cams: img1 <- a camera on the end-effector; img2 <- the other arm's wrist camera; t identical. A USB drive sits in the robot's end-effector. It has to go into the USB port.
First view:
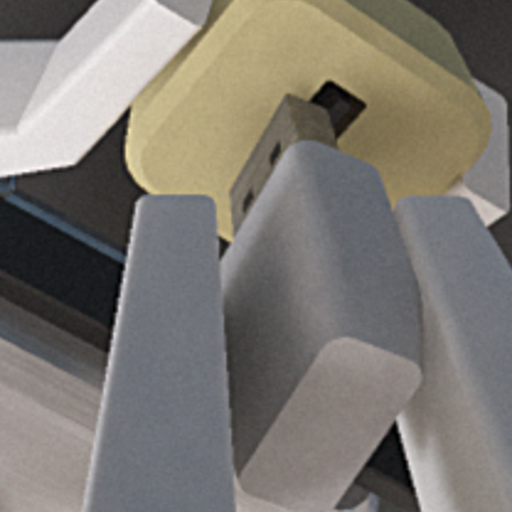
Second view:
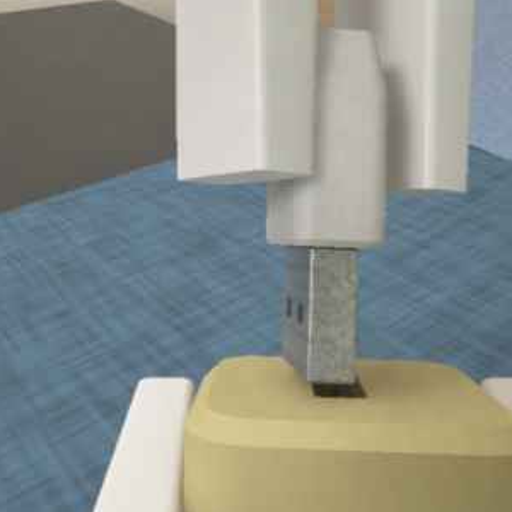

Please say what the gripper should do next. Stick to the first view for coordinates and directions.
Tilt the USB drive's back end 2° left, pivoting on its tip. Roll it 10° clockwise, as seen from its back end. Move the USB drive 3.1 mm right. Then guide it straight in.
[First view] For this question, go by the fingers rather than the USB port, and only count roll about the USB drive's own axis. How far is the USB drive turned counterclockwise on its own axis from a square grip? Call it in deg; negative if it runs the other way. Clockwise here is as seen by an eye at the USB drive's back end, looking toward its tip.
-25
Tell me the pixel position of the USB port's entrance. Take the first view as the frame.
(308, 137)
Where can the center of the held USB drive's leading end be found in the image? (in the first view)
(277, 151)
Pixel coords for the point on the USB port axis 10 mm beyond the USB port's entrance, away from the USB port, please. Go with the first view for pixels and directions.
(319, 201)
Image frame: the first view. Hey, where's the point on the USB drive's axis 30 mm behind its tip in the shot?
(324, 406)
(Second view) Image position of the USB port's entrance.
(335, 381)
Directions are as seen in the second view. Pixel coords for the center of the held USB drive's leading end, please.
(315, 370)
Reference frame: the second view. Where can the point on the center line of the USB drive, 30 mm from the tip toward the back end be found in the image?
(324, 68)
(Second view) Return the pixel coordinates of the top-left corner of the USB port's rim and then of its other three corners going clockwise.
(307, 366), (352, 368), (368, 398), (314, 397)
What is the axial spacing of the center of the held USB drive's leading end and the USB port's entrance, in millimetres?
1.5 mm
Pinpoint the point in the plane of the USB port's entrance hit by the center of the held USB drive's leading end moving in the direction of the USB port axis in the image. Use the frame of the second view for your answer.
(315, 386)
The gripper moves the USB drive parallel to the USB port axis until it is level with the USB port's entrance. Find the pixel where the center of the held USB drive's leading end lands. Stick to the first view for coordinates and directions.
(276, 142)
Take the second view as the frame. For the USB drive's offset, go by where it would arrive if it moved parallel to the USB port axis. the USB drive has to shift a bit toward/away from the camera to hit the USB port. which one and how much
away, 2.4 mm
